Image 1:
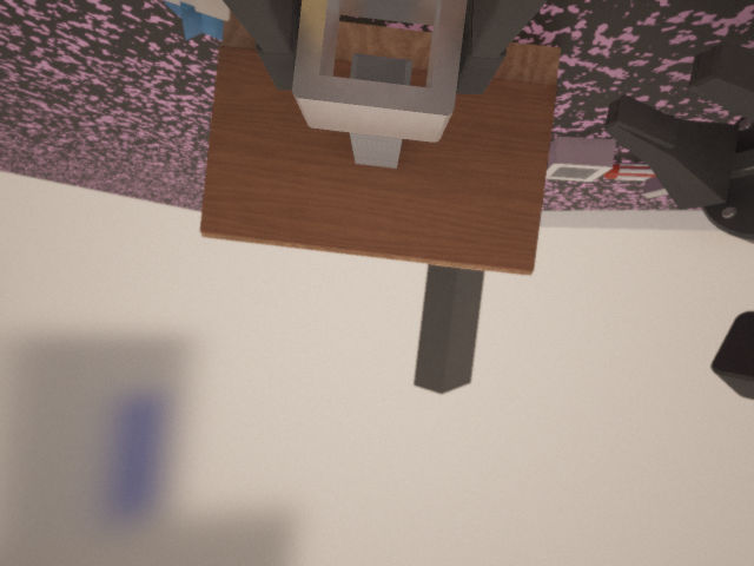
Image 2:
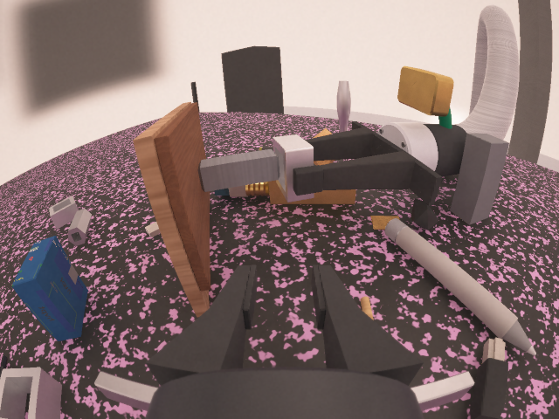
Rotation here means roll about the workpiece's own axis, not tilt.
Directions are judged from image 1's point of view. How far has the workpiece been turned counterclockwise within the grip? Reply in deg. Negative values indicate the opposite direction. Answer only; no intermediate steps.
-5

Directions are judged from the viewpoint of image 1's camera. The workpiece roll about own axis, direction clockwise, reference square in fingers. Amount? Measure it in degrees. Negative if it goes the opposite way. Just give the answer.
5

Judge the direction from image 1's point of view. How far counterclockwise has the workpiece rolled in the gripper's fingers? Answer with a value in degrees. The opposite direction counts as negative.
-5

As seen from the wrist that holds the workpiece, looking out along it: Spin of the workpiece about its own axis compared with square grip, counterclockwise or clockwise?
Clockwise
